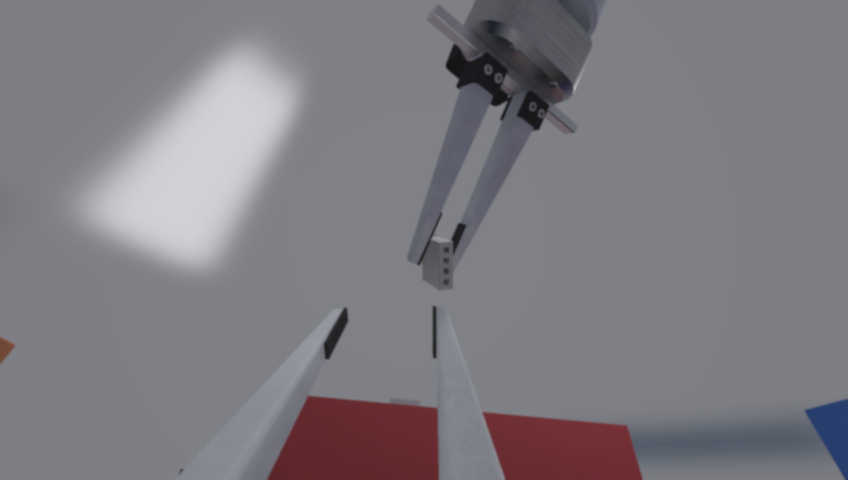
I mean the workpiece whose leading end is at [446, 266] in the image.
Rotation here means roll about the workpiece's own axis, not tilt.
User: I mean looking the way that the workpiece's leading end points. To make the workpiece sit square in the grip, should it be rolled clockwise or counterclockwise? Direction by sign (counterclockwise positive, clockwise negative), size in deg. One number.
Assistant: 26
